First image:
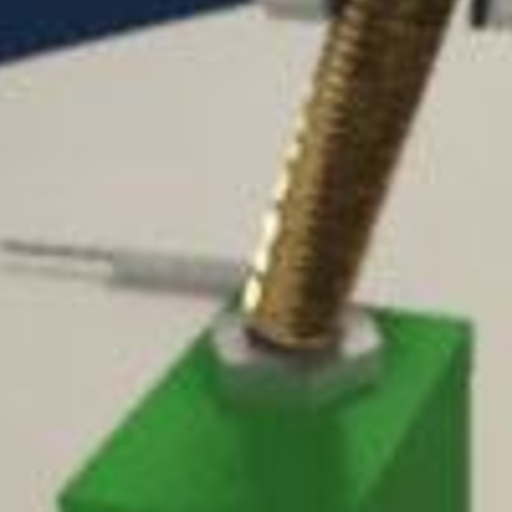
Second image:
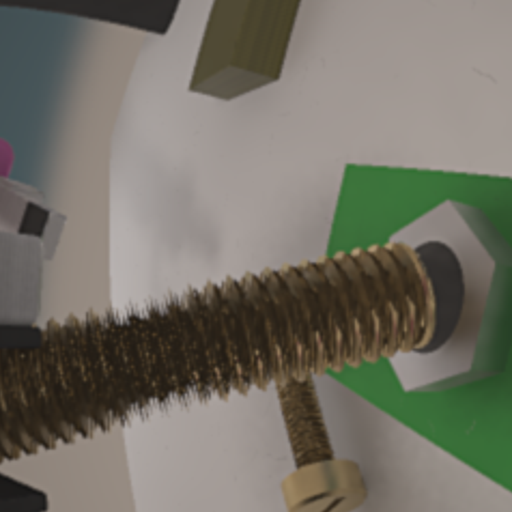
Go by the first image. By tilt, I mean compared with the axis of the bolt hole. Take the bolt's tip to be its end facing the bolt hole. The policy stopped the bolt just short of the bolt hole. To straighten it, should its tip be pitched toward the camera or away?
Its tip should be pitched toward the camera.
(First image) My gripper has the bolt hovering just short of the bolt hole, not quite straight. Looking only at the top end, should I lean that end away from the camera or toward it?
Away from the camera.
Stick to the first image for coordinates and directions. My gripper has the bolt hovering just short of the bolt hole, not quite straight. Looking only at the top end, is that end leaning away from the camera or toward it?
Toward the camera.
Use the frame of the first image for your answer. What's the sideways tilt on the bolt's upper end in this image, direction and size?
Right, 16°
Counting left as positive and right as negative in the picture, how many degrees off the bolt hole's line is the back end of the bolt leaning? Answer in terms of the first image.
-16°
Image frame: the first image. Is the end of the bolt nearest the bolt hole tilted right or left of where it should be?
left
